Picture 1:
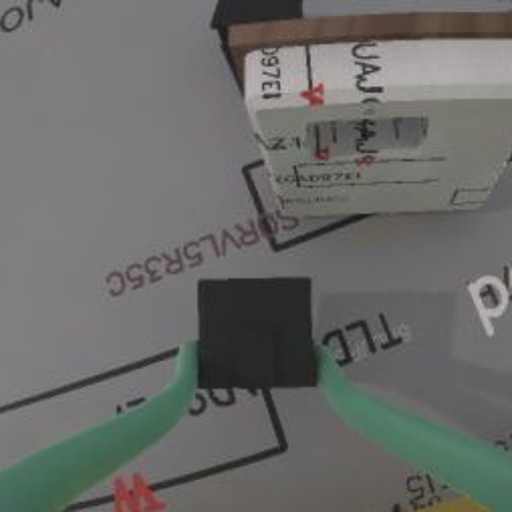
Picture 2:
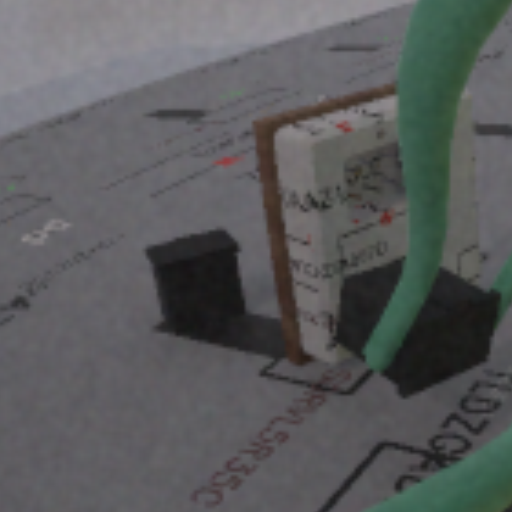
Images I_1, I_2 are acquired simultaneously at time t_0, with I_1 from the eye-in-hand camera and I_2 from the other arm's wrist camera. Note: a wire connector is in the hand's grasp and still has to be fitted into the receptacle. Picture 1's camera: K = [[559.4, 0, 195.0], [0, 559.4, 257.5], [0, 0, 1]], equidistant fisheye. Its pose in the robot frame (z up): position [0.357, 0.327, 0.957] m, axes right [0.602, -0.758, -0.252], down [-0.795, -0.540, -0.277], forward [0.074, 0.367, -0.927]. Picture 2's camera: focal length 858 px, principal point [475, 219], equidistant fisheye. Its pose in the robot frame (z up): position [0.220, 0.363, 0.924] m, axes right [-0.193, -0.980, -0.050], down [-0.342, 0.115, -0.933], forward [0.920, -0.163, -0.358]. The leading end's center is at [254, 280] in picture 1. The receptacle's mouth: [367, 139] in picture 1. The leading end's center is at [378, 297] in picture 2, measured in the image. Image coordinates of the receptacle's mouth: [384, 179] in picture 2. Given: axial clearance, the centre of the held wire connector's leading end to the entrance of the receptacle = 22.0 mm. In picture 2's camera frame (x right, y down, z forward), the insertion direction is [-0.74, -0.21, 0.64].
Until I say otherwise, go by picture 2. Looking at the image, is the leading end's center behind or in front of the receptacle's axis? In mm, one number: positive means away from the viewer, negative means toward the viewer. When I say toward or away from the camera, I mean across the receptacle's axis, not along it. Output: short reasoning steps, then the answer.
Picture 2: leading end at [378, 297], receptacle at [384, 179]
Picture 1: leading end at [254, 280], receptacle at [367, 139]
Let g be the gap along the axis, d the offset away from picture 2's camera, and s the offset downward in picture 2
s ≈ 23.4 mm
In picture 2 it looks 4.6 mm out along the axis: 0.69 g + 0.72 d - 0.07 s = 4.6
In picture 1 it looks -23.7 mm across the axis (right is positive): 0.81 d - 0.59 s = -23.7
Solving: g = 21.8 mm, d = -12.2 mm
So: -12.2

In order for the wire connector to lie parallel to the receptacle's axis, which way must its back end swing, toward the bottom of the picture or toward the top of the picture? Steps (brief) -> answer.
Leading end at [378, 297]
20 mm back along its center line: [454, 344]
If it were straight, that would be at [453, 327]
The difference has a component of 17.0 px toward the bottom of the picture
At about 5.59 px/mm, that's 17.0 / 5.59 = 3.0 mm
Its back end leans asin(3.0 / 20) = 9° that way, so its leading end points toward the top of the picture
So: up

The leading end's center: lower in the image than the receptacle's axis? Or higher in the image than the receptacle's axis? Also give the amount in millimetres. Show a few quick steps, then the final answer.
Leading end at [378, 297], receptacle at [384, 179]
Gap along the axis ≈ 22.0 mm
Pushed straight in, it lands at [309, 269]
Its miss has a component of 108.9 px toward the bottom of the picture
Scale that way ≈ 4.65 px/mm
Offset = 108.9 / 4.65 = 23.4 mm
So: 23.4 mm lower

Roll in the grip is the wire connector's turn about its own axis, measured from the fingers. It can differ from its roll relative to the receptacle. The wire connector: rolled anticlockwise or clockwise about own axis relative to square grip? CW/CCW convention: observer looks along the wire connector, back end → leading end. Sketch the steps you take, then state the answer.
Across its leading end, its midline runs from [374, 329] to [383, 264]
Square in the fingers, that would run from [371, 330] to [386, 263]
So it's rolled about 7° anticlockwise
So: anticlockwise

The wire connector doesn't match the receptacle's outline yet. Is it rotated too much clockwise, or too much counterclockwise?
It's rotated too much clockwise.

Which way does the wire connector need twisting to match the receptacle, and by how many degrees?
Counterclockwise, 7°

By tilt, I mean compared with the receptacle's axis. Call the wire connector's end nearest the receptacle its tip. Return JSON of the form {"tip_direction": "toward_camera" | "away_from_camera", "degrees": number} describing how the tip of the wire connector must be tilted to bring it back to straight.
{"tip_direction": "away_from_camera", "degrees": 6}

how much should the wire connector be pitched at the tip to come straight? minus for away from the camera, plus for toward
-6°
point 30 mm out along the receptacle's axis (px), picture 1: [378, 303]
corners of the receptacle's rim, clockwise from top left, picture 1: [304, 122], [431, 116], [421, 156], [310, 161]
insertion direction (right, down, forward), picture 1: [0.04, -0.96, 0.28]
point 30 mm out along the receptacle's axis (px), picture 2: [485, 206]
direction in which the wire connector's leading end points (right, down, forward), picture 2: [-0.73, -0.37, 0.57]
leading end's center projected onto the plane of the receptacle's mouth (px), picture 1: [255, 176]

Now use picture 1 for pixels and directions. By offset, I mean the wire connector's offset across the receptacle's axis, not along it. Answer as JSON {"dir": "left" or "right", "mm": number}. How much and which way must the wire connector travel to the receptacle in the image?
{"dir": "right", "mm": 22.1}

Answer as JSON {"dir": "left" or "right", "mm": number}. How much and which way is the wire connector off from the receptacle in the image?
{"dir": "left", "mm": 22.1}

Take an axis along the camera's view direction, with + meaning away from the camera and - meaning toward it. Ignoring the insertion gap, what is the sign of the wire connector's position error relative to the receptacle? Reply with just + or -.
+
